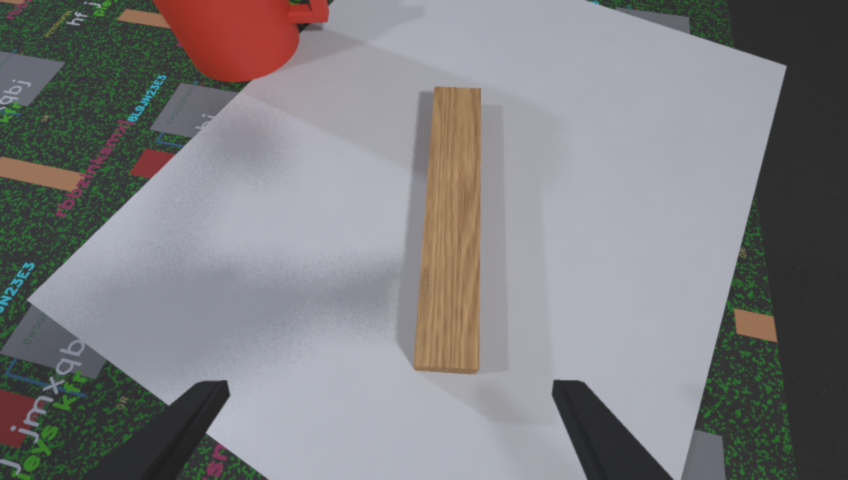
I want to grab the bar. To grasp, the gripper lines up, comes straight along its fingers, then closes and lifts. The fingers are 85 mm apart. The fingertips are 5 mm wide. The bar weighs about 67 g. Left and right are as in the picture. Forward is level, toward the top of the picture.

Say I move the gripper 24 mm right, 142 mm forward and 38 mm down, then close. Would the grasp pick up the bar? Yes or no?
No

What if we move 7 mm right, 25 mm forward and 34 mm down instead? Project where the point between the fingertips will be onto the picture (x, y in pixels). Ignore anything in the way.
[420, 323]

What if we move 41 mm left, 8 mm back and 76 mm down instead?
[309, 422]

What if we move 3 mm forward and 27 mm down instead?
[397, 385]

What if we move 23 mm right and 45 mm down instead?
[464, 397]

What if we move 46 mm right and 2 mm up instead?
[566, 385]

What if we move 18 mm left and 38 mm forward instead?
[337, 254]

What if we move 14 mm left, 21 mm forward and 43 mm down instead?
[366, 339]

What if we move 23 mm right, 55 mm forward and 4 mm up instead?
[468, 198]
